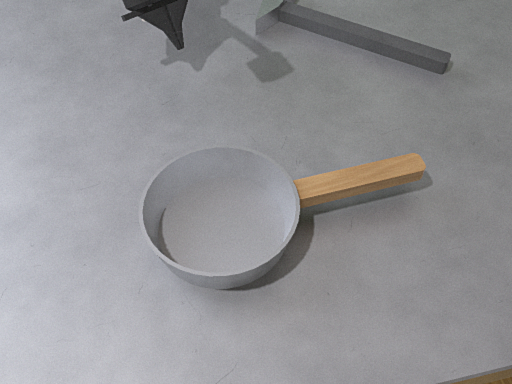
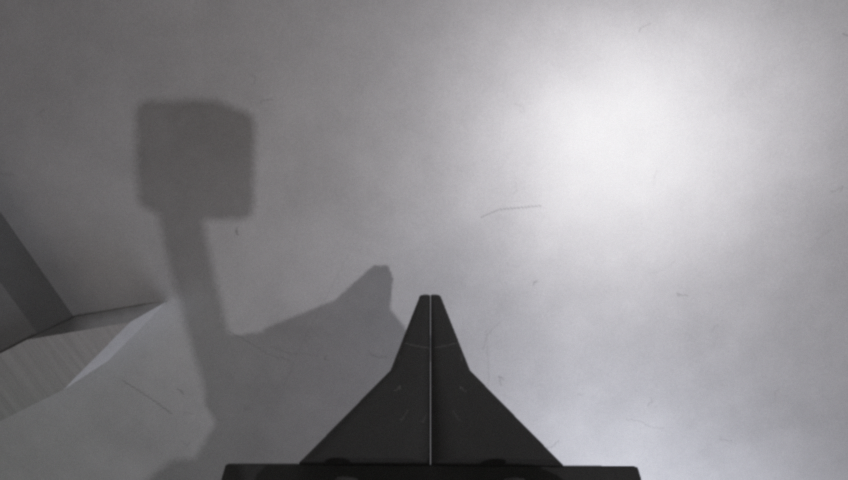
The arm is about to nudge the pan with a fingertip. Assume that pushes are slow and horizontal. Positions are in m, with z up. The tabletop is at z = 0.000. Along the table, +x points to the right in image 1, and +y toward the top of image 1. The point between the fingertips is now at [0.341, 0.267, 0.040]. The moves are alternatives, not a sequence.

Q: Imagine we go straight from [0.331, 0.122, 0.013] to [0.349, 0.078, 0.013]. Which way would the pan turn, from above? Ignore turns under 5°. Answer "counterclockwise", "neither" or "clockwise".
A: counterclockwise

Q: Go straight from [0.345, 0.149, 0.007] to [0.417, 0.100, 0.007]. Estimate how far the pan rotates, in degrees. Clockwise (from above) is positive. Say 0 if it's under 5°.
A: 23

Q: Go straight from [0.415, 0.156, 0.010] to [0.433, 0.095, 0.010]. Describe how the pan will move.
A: It slides, and turns clockwise by about 10° (seen from above).
